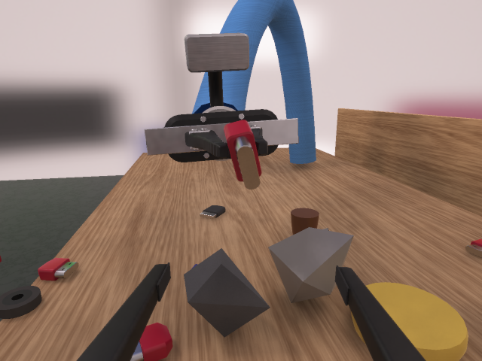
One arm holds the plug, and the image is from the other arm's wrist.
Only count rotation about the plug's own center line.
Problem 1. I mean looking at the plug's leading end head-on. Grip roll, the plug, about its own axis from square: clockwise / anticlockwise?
anticlockwise
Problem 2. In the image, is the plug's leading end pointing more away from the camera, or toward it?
toward
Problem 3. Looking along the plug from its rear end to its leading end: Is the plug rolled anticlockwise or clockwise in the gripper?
clockwise
